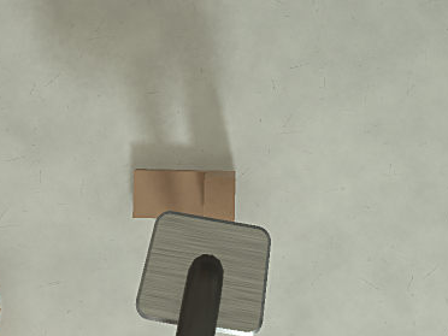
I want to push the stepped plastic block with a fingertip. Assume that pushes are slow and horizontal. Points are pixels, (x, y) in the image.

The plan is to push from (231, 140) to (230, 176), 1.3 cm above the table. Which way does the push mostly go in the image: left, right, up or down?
down

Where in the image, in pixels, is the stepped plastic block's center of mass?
(198, 196)

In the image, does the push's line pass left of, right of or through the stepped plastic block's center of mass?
Right of it

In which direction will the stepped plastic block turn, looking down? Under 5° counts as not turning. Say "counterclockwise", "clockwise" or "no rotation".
clockwise
